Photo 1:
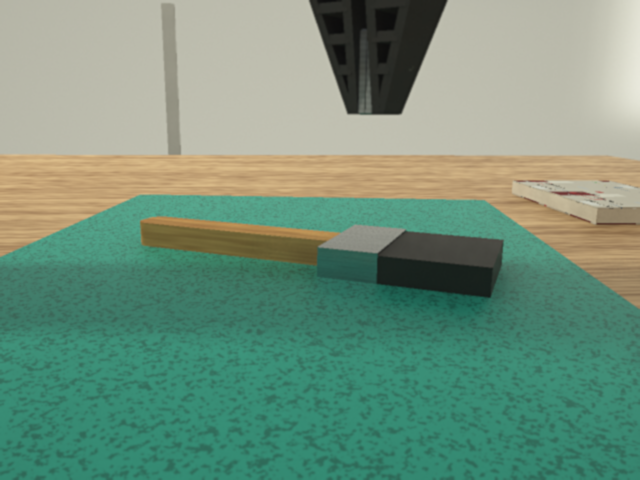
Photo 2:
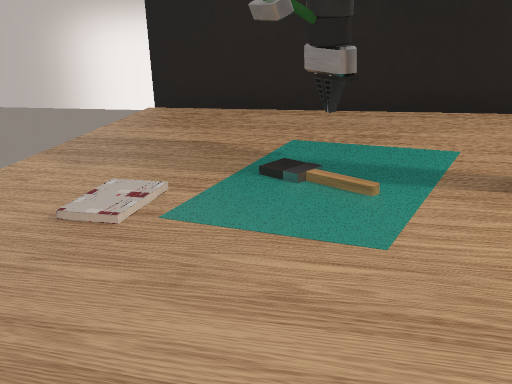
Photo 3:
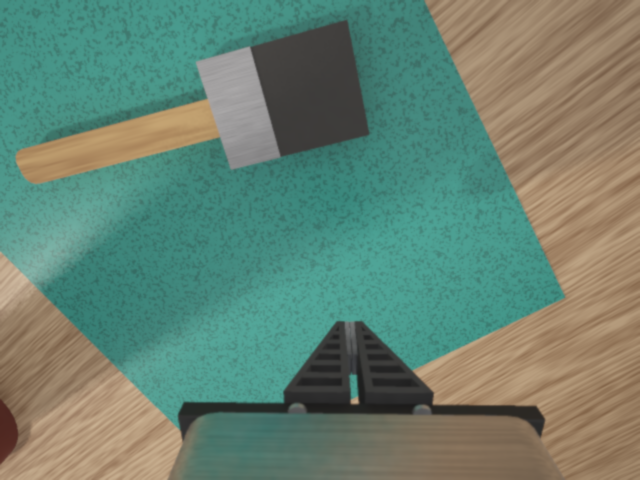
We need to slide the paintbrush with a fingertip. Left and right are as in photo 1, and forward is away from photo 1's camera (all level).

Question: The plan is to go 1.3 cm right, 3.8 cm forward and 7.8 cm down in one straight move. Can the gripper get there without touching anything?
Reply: No
